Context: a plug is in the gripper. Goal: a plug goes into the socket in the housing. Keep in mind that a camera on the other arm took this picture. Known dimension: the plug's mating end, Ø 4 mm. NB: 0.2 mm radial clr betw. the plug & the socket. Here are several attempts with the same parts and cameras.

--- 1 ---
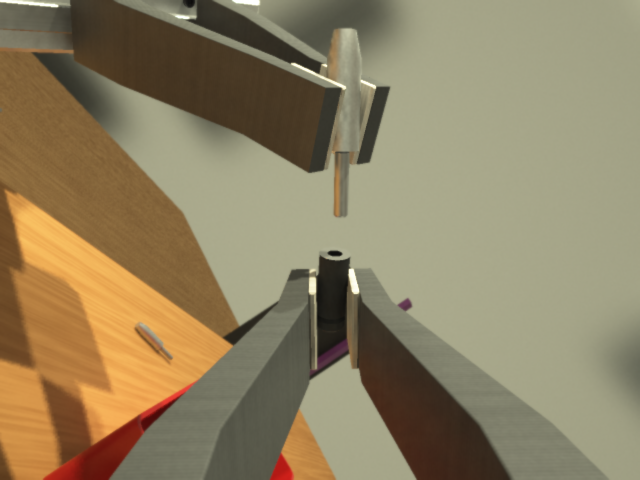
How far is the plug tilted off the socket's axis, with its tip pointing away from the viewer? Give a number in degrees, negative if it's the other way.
-8
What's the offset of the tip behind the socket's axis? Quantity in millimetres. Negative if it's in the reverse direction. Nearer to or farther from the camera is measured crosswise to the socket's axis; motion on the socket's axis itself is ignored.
0.9
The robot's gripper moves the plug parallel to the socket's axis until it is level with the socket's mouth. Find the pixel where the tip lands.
(337, 252)
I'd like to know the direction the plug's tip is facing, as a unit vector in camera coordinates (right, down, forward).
[-0.01, 0.97, 0.24]

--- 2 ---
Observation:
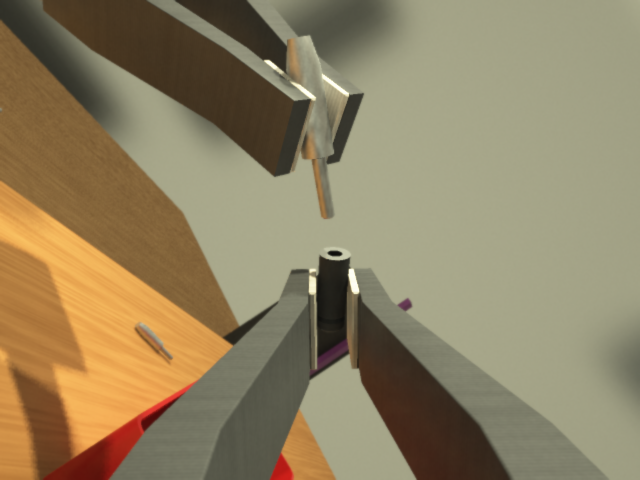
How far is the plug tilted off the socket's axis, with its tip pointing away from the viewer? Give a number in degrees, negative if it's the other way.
-1
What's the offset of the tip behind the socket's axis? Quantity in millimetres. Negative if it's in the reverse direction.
4.5
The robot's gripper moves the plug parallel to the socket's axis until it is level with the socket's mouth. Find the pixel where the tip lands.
(326, 246)
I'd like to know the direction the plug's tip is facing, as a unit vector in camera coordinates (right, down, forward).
[0.16, 0.92, 0.35]

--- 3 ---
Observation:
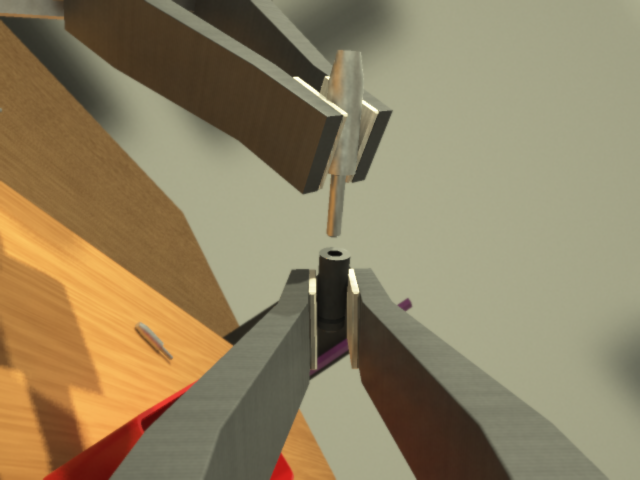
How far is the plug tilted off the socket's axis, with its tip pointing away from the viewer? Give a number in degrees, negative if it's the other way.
-3
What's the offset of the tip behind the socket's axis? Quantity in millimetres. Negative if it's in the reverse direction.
-0.8
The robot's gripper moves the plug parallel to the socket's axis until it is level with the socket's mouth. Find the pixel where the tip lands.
(332, 254)
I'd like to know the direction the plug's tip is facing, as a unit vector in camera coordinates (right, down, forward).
[-0.07, 0.94, 0.33]

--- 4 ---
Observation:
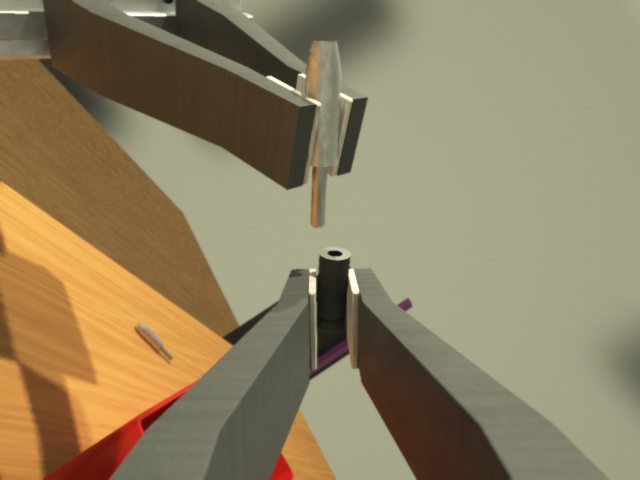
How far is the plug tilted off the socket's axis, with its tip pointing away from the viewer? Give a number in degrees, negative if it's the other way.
0
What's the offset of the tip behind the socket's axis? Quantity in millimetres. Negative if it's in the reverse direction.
1.2
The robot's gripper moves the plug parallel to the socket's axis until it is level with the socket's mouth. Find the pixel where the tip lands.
(316, 250)
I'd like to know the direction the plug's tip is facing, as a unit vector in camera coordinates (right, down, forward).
[-0.04, 0.92, 0.39]

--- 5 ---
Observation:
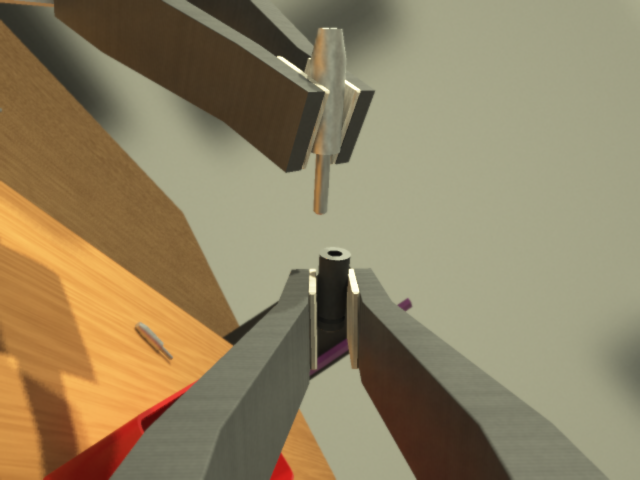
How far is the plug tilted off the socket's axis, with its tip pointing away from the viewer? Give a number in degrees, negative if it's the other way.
3
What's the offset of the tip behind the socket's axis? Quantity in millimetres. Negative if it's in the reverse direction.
4.2
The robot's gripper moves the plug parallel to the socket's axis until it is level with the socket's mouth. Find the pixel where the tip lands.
(318, 246)
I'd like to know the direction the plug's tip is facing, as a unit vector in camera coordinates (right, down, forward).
[-0.05, 0.90, 0.43]

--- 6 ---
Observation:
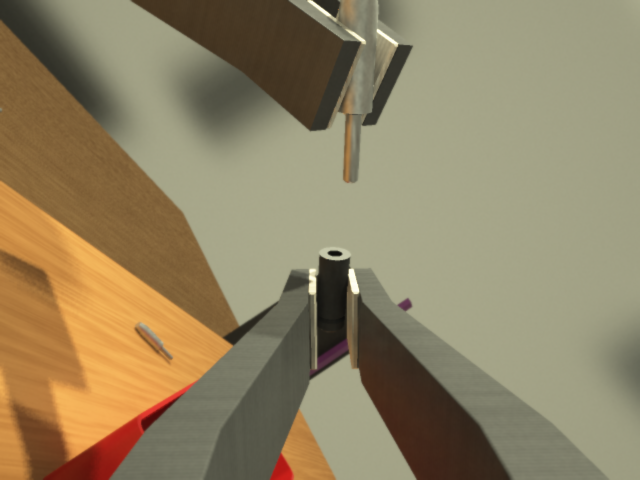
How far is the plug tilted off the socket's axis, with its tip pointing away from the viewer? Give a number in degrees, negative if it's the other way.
2
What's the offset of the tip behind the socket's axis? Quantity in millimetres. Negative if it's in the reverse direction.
-2.5
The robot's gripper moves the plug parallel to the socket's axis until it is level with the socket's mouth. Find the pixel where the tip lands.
(344, 257)
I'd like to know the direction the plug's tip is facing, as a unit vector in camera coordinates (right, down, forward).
[-0.02, 0.91, 0.41]

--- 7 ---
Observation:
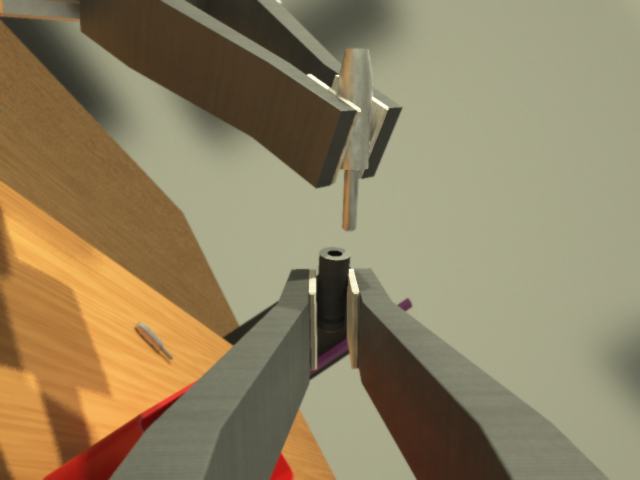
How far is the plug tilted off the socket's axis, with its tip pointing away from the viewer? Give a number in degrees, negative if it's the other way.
-2
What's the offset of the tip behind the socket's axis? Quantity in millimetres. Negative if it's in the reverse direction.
3.3
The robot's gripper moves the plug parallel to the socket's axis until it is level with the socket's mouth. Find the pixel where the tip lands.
(347, 249)
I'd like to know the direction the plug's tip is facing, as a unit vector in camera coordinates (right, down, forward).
[-0.02, 0.94, 0.34]

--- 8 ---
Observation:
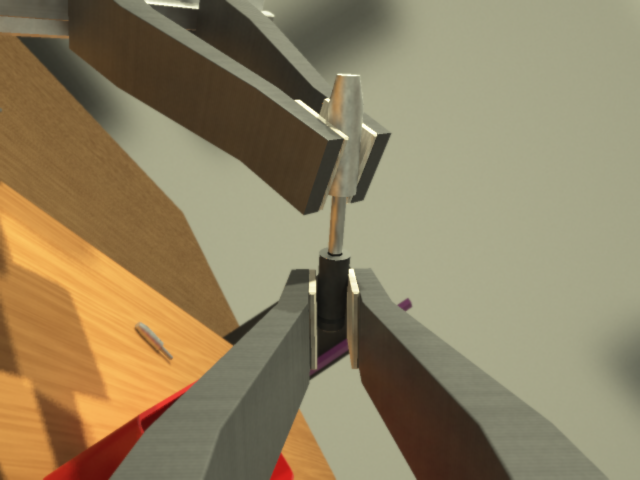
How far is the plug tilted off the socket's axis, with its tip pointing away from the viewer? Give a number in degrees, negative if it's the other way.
0
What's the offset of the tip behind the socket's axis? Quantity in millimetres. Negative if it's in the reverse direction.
0.0
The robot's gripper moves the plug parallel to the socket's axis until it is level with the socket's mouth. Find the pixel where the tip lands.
(335, 253)
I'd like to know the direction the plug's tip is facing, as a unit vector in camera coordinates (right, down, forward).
[-0.06, 0.92, 0.38]
